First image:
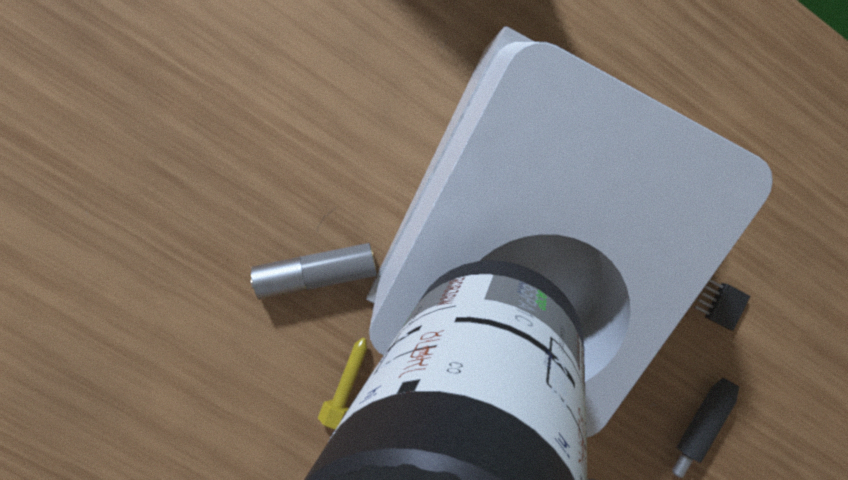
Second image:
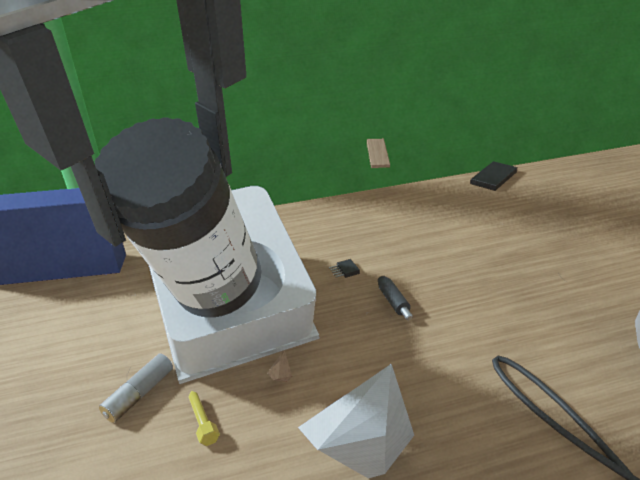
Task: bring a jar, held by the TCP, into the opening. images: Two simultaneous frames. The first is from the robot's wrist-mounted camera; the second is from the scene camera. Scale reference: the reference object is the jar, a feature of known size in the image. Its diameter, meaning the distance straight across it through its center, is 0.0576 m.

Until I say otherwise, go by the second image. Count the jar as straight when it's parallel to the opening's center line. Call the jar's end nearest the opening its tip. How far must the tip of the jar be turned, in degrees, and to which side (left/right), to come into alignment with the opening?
12 degrees, left
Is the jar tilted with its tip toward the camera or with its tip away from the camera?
It's tilted 8° with its tip away from the camera.
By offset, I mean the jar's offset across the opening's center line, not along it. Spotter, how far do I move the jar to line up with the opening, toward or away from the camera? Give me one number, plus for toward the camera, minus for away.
-11.7 mm
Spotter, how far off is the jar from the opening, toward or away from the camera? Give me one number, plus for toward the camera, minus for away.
+11.7 mm
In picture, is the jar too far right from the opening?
No
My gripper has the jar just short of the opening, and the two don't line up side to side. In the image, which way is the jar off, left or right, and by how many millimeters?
Left, 13.2 mm
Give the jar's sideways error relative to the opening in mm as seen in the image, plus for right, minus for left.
-13.2 mm
